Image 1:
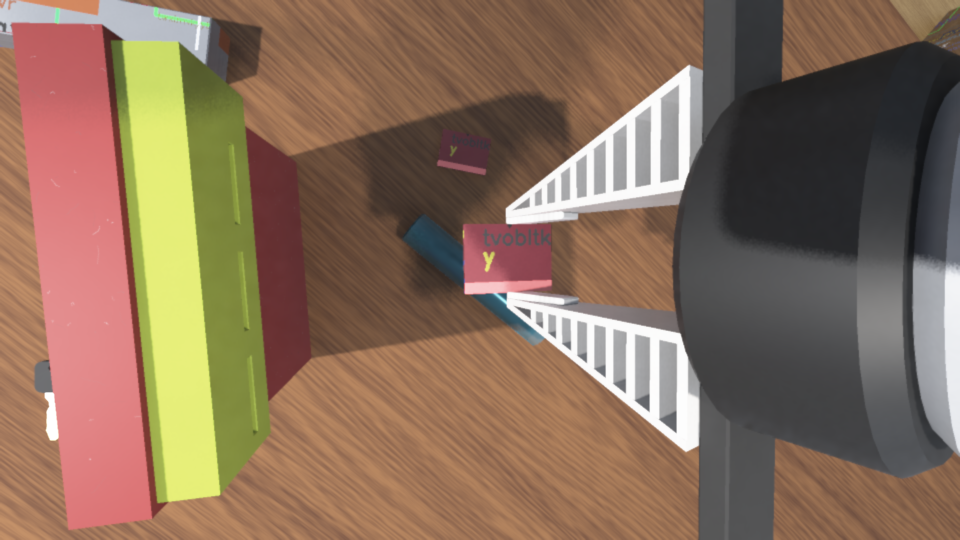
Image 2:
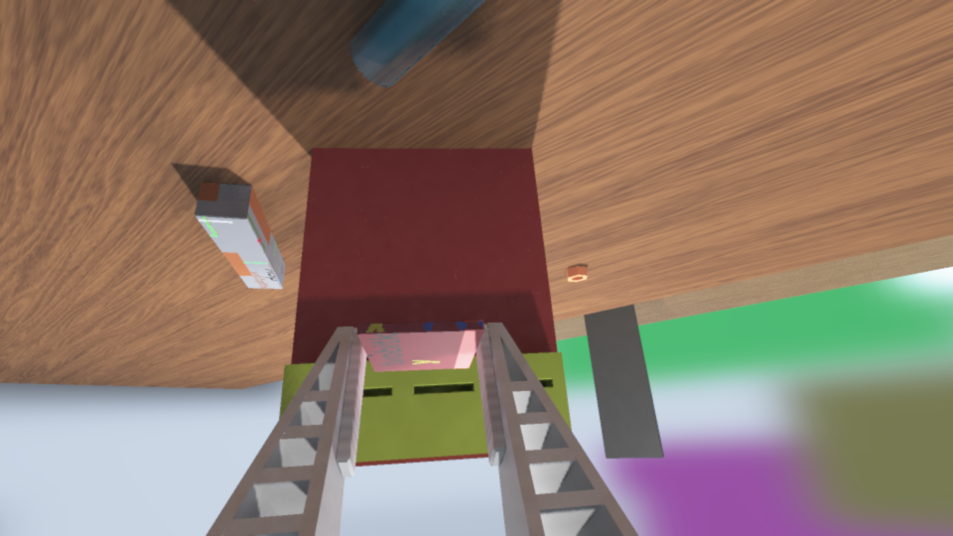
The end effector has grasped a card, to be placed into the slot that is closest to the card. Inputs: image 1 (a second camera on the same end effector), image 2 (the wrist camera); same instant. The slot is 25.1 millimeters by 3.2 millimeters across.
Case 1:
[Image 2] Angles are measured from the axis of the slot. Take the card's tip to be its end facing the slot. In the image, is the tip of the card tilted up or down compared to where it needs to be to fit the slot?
down
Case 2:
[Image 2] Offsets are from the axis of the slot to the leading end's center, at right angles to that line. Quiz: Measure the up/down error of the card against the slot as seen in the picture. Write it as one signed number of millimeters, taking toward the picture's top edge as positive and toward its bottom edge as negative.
-1 mm
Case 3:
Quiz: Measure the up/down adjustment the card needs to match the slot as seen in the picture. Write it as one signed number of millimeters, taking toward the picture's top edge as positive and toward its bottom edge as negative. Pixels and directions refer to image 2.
+1 mm
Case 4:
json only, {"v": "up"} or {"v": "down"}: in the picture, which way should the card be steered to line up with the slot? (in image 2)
{"v": "up"}
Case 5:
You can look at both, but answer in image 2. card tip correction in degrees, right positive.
1.9
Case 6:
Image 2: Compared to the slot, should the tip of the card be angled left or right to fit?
Right.
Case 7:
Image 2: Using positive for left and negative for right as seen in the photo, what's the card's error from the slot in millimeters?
+6 mm
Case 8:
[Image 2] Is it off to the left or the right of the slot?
left
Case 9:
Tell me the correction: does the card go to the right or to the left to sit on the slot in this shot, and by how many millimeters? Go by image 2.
To the right, 6 millimeters
